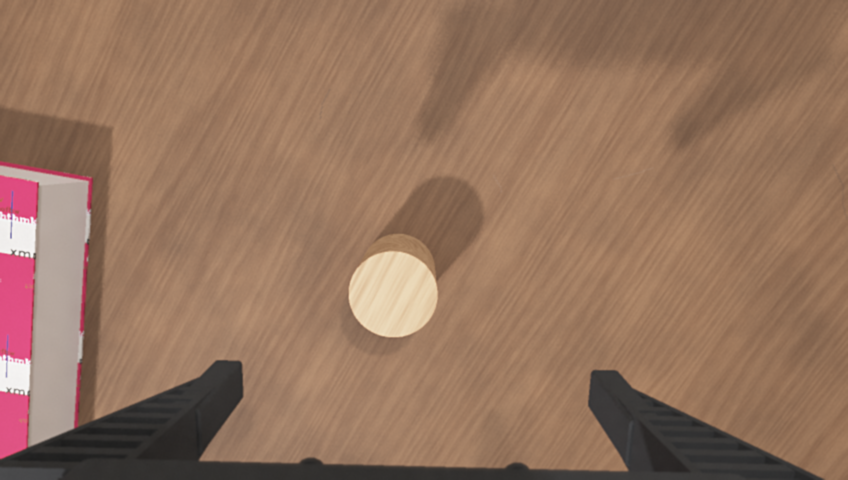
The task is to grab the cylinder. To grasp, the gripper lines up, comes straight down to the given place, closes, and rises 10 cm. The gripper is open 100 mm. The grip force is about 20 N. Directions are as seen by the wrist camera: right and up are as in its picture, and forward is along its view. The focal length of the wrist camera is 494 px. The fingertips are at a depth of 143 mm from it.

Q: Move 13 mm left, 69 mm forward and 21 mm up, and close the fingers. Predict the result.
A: It's held firmly, and lifts cleanly.

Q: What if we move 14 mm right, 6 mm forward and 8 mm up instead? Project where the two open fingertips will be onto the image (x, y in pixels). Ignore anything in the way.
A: (295, 348) and (626, 356)

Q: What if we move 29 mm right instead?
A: (343, 379) and (688, 388)

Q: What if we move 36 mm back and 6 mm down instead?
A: (183, 452) and (643, 463)

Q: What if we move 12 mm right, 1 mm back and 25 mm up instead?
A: (284, 292) and (631, 301)
